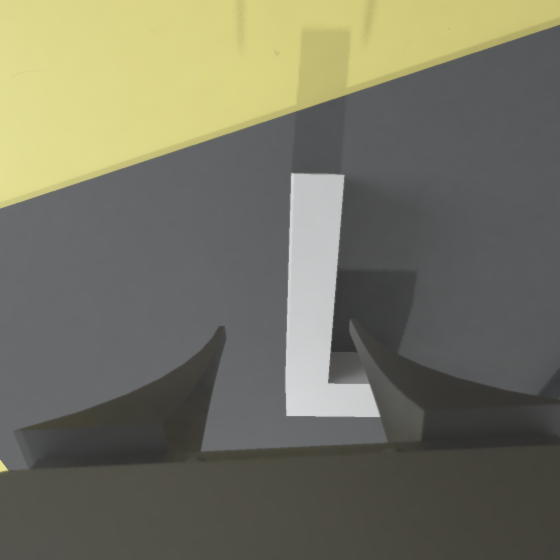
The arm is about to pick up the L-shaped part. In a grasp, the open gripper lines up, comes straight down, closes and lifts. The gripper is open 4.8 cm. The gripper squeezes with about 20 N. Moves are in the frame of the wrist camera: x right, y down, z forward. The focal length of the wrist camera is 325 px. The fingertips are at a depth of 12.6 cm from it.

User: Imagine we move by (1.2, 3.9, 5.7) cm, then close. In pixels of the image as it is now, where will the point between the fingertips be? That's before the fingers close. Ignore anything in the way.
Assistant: (307, 382)

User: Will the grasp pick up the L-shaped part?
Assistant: No
